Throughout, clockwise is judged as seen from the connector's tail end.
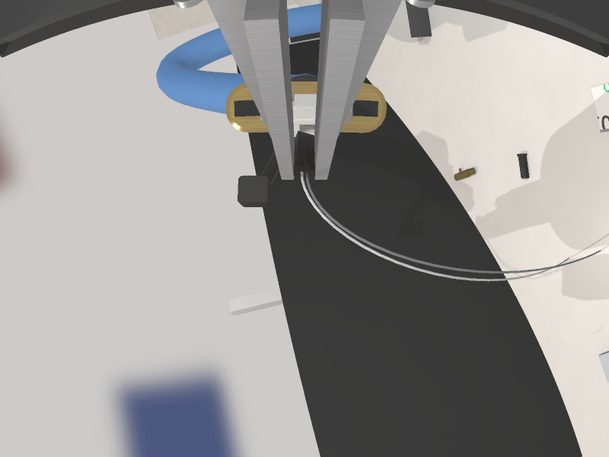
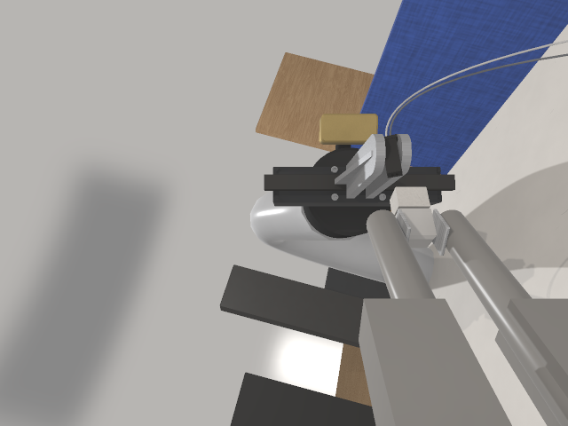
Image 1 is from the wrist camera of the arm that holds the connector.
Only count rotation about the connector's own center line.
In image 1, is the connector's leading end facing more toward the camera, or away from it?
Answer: away
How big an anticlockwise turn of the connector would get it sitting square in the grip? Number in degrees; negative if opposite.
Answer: 19
